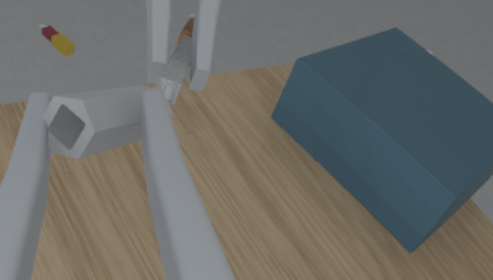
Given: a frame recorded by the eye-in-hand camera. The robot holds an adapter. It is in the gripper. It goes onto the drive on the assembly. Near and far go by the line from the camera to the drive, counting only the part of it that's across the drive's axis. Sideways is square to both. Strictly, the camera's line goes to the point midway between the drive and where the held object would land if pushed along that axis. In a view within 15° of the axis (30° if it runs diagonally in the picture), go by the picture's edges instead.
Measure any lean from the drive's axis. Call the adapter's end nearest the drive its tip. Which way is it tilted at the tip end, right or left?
right
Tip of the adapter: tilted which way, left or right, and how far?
21° to the right
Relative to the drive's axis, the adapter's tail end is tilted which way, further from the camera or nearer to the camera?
nearer
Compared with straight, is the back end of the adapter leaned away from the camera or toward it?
Toward the camera
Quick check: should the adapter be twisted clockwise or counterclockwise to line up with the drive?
counterclockwise
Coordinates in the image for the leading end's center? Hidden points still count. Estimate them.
(149, 110)
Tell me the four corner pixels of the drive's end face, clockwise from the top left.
(160, 80), (178, 87), (171, 104), (154, 97)
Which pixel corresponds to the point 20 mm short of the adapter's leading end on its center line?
(106, 119)
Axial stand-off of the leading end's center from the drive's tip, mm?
17 mm
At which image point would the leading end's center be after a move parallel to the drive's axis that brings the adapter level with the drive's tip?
(159, 90)
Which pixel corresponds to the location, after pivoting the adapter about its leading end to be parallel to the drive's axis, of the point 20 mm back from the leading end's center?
(133, 140)
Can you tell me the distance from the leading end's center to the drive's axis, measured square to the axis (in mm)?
2
